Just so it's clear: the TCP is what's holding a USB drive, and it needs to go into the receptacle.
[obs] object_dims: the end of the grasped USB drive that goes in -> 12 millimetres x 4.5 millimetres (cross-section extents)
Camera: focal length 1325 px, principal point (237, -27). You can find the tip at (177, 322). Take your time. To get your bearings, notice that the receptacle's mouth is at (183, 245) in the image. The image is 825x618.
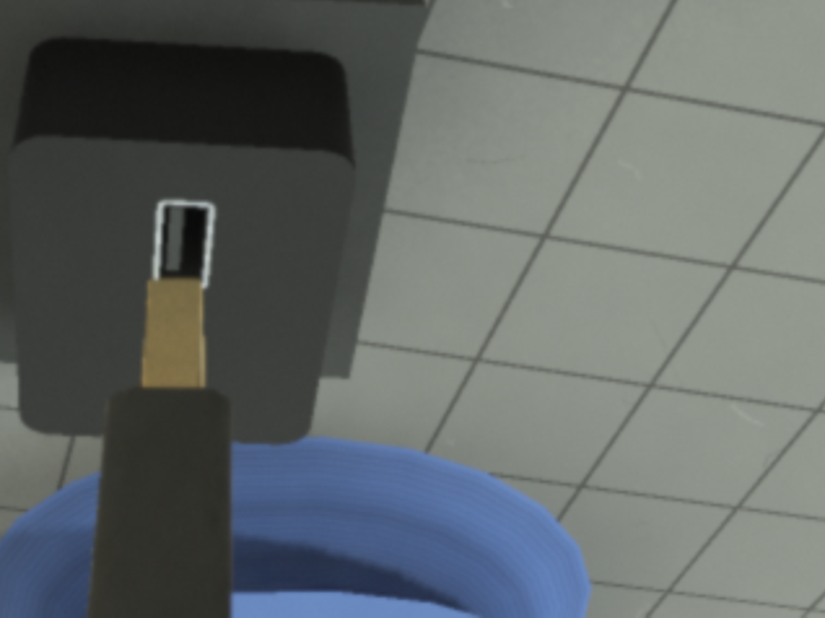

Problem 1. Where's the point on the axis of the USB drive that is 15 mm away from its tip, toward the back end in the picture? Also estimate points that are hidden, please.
(170, 478)
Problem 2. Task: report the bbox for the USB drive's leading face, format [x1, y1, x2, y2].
[148, 277, 203, 365]
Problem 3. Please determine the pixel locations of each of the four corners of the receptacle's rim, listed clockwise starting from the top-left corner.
(162, 203), (209, 206), (202, 286), (157, 283)
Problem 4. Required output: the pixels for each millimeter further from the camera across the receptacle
6.6
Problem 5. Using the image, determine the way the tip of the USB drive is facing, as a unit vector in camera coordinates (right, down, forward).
[0.00, -0.60, 0.80]
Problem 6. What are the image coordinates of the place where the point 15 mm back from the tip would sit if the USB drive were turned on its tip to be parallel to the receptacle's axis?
(170, 478)
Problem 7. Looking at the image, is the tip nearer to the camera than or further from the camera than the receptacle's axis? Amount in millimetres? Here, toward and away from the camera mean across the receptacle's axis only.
10 mm nearer
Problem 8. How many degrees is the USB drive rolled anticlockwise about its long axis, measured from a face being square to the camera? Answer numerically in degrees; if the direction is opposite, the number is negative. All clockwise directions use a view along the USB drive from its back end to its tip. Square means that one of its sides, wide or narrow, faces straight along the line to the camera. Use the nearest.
+3
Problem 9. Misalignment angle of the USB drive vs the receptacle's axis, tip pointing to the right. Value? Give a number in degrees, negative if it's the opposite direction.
0
